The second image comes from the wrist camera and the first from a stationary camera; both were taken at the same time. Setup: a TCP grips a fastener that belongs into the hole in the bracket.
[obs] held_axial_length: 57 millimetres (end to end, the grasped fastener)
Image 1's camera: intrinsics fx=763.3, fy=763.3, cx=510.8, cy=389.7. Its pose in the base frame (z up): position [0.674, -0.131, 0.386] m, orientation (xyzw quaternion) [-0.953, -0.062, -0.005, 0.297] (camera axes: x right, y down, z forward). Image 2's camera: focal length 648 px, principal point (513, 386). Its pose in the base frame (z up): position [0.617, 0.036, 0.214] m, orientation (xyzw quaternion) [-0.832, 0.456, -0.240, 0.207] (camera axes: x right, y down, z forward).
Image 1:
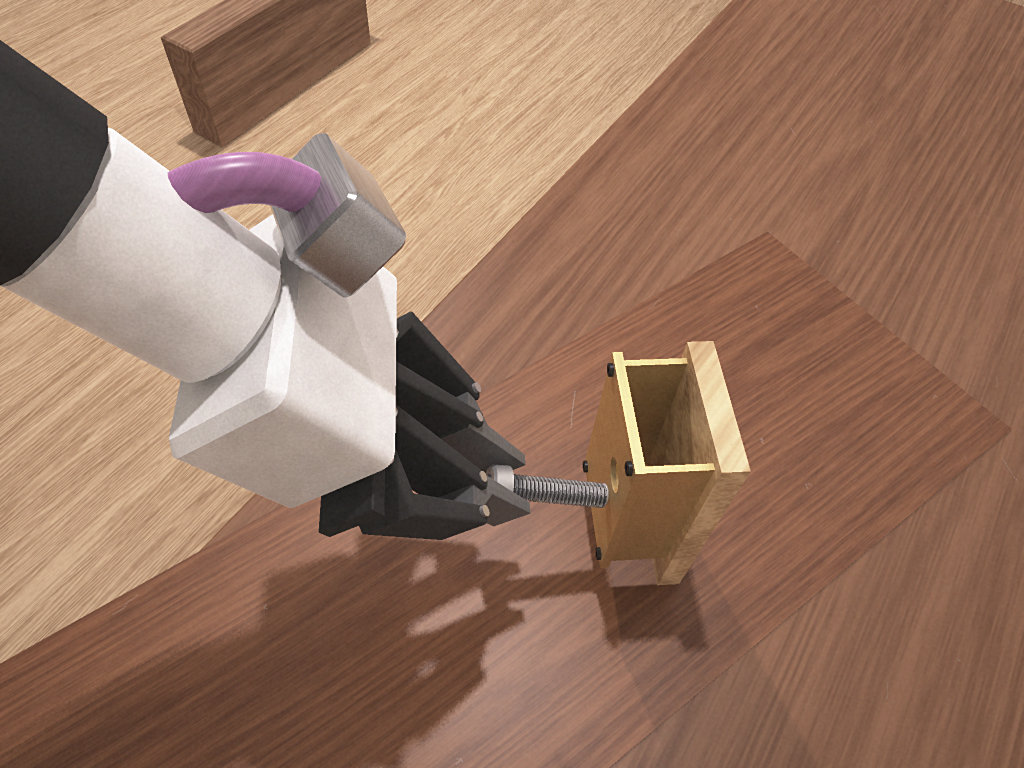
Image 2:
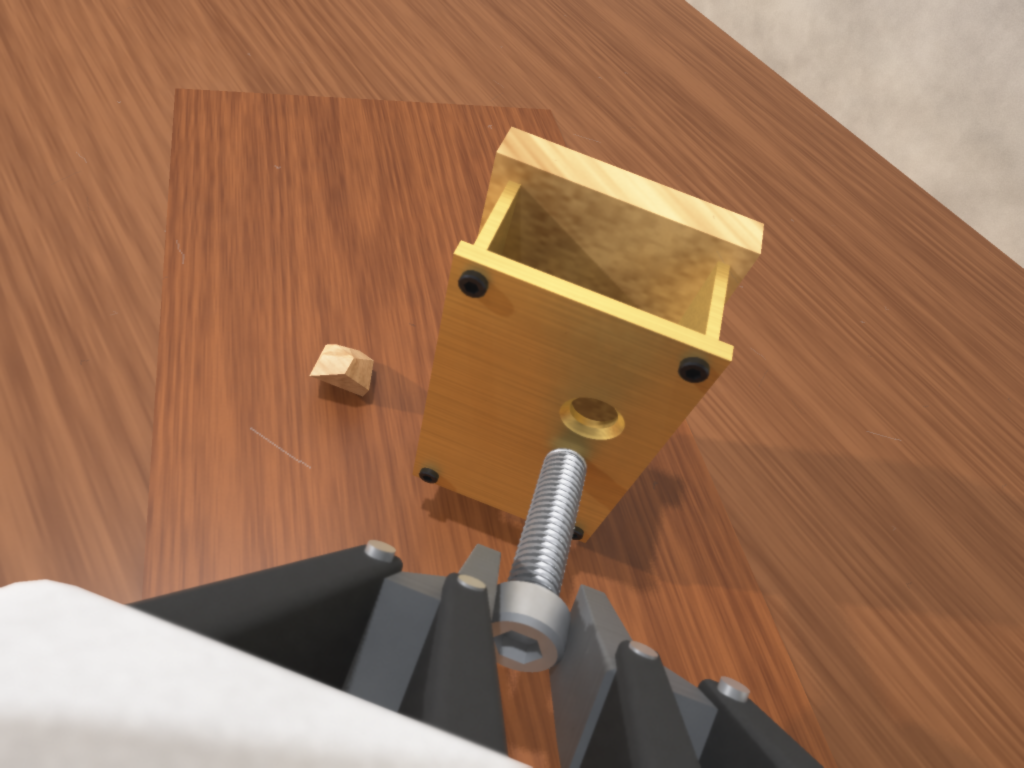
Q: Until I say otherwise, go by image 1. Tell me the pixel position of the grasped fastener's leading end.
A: (603, 495)
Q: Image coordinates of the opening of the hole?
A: (614, 474)
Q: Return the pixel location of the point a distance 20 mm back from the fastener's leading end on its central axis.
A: (564, 491)
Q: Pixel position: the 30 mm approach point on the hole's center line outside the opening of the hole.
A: (547, 477)
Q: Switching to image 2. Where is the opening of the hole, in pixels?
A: (591, 419)
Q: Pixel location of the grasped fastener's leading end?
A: (565, 464)
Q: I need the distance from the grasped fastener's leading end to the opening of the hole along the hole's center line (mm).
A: 2 mm
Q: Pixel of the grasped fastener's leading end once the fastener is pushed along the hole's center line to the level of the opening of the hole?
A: (567, 459)
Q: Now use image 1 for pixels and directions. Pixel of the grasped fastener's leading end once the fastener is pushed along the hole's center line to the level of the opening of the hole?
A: (607, 495)
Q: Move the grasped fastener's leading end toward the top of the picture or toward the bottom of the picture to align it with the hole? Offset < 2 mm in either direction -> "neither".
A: up
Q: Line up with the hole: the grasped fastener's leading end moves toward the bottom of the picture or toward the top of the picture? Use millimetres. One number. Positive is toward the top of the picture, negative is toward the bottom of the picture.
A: +9
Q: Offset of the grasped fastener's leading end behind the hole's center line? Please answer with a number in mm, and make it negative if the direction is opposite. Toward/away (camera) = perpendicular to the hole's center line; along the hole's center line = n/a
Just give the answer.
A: +19
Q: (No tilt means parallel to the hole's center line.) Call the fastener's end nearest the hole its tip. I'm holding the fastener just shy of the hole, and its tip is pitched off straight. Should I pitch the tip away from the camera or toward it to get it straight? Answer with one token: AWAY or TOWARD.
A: TOWARD
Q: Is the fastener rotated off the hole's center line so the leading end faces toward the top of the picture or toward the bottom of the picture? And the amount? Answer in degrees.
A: down, 8°
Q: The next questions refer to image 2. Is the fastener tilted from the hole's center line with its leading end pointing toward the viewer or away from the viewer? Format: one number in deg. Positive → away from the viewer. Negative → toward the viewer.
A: +16
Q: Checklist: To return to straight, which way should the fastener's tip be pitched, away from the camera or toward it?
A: The tip should be pitched 16° toward the camera.
